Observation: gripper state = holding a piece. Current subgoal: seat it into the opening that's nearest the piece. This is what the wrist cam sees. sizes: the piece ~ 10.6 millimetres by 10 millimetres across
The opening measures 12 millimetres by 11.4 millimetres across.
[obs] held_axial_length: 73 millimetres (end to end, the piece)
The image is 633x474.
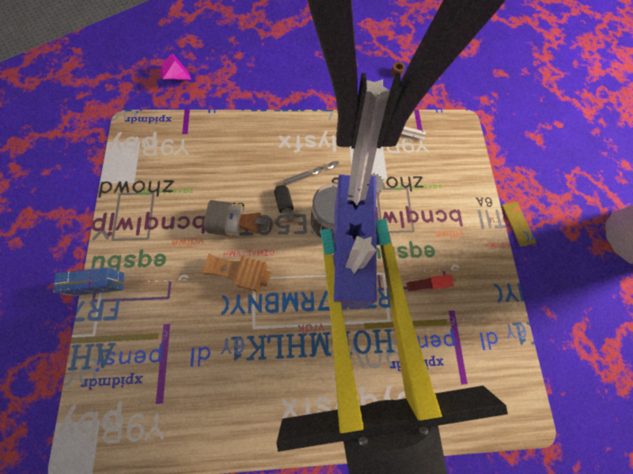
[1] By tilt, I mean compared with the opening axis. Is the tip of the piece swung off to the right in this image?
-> Yes.
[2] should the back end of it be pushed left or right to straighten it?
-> right
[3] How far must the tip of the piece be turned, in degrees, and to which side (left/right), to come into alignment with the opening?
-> 3 degrees, left
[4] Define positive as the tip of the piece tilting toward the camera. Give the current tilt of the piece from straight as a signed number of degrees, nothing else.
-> 8
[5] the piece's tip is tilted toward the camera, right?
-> yes
